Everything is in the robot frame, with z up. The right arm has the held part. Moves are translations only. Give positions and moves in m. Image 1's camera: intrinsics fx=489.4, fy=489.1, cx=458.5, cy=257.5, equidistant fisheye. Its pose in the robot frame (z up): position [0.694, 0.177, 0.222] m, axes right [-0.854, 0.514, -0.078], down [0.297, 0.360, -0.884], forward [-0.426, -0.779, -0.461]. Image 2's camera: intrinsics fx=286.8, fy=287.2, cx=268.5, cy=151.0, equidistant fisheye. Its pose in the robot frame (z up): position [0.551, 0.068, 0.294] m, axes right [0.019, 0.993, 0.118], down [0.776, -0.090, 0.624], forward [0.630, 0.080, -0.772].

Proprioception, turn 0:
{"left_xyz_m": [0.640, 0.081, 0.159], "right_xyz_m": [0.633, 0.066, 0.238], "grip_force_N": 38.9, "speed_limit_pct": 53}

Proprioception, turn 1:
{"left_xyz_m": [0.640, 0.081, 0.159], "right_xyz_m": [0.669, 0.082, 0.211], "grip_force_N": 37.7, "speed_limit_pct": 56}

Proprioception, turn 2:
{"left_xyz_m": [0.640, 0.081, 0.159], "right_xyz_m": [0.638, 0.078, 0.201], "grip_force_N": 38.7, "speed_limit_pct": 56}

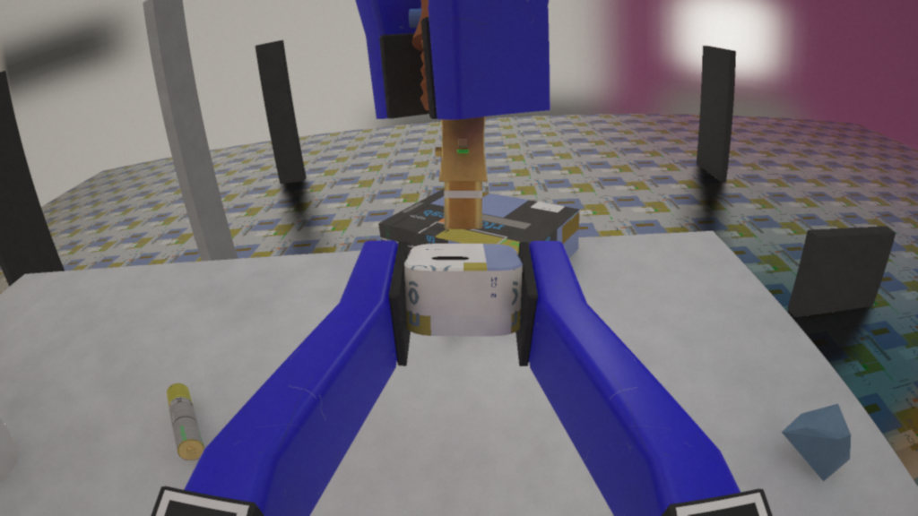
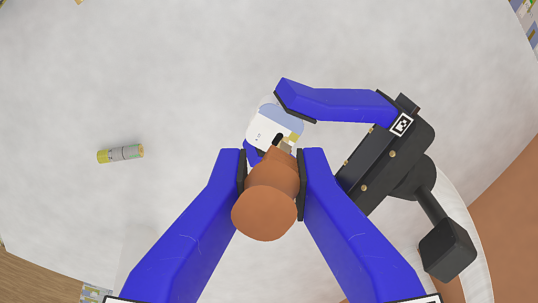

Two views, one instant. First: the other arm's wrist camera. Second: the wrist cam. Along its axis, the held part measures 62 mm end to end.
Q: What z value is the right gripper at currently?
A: 0.201 m
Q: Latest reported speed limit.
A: 56%
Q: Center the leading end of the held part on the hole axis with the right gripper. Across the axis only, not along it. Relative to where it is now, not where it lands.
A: [0.002, -0.003, 0.000]
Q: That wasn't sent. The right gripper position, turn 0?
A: [0.633, 0.066, 0.238]
